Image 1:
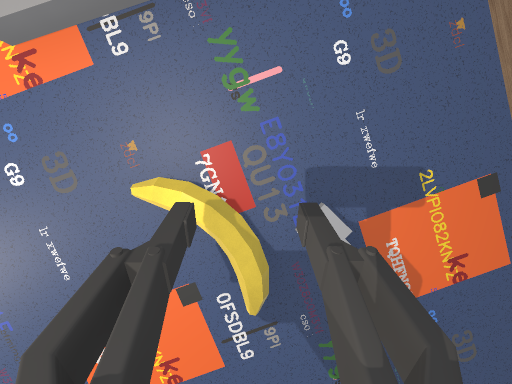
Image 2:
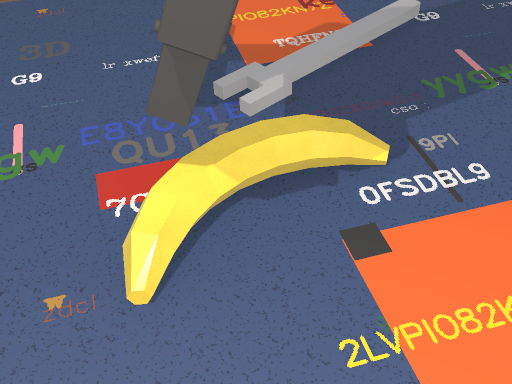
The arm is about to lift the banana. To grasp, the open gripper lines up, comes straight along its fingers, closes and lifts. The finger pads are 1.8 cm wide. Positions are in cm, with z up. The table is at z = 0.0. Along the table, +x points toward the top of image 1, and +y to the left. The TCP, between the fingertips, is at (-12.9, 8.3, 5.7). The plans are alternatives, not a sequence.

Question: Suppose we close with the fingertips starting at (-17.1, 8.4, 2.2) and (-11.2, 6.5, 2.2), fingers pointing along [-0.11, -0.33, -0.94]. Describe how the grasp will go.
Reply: A finger hits the banana on the way in.

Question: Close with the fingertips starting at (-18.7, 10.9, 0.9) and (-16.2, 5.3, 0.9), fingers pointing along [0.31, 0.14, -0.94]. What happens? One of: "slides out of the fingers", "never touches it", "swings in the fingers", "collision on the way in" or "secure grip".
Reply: secure grip

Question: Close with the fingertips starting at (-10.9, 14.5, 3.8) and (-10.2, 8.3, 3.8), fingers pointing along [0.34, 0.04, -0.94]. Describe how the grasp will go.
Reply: The fingers miss it, and close on air.

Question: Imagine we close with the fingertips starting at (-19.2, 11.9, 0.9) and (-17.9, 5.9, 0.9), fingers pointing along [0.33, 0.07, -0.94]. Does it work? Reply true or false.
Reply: true

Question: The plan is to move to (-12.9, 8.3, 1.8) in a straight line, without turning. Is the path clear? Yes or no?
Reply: No

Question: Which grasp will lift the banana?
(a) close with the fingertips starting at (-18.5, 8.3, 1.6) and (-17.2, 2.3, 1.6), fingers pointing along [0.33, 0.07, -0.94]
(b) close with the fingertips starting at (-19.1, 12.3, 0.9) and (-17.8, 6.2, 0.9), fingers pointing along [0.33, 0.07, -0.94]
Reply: (b)
